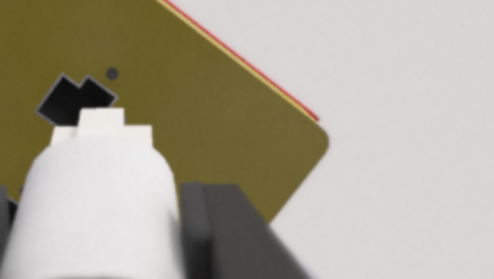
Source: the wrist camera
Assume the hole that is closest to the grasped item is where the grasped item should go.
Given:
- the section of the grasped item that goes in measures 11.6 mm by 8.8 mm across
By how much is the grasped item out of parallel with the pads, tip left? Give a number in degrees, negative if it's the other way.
0
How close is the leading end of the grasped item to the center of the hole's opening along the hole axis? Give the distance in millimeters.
Can't tell exactly from nearly end-on: about 30 to 49 mm. A look from the side would help.
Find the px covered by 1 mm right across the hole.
6.2
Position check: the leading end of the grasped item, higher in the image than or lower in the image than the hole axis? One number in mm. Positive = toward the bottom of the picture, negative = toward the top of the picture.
-3.9
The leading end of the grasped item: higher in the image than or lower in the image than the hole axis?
Higher
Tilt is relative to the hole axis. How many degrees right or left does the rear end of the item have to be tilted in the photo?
2° right.
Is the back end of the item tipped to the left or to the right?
left
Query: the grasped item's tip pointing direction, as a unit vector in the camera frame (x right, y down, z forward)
[-0.09, -0.38, 0.92]
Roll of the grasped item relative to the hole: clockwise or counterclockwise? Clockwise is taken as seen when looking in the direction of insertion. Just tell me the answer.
Counterclockwise
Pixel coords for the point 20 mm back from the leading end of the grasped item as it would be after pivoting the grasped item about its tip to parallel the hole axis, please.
(106,194)
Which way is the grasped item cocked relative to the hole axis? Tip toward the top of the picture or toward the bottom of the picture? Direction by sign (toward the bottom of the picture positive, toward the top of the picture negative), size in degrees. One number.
-4
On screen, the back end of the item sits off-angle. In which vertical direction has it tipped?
Down
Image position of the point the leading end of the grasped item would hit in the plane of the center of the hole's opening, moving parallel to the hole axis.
(101,91)
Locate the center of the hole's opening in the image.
(81,115)
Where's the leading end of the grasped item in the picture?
(104,151)
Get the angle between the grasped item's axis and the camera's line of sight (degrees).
17
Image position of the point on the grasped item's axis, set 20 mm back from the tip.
(99,206)
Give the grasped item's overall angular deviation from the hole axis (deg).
4
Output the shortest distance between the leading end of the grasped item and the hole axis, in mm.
5.1
